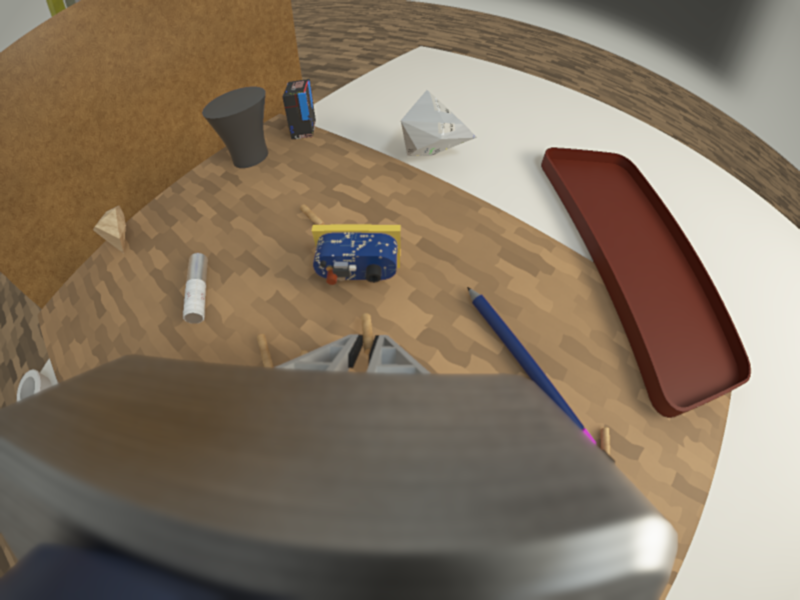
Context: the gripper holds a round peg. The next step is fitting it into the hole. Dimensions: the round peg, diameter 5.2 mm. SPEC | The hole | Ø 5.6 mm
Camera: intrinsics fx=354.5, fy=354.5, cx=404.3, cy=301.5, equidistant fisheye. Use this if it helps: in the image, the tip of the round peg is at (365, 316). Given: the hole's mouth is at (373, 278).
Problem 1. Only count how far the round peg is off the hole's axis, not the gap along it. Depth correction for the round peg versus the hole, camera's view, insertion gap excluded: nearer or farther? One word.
nearer
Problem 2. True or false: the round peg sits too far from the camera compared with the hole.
True
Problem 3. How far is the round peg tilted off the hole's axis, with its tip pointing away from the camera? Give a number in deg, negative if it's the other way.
+22
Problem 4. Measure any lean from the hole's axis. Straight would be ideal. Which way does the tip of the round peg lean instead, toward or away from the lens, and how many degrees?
Away from the lens, 22°
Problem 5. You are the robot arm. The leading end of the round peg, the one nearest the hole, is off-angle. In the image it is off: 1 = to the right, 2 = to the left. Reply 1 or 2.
2
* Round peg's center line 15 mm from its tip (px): (367, 335)
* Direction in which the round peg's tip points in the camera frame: [-0.15, -0.60, 0.79]
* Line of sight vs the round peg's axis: 39 degrees
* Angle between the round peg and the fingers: 31 degrees
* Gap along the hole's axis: 2.17 cm
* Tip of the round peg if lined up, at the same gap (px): (370, 311)
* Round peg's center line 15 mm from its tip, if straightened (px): (363, 341)
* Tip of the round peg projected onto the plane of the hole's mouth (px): (368, 284)
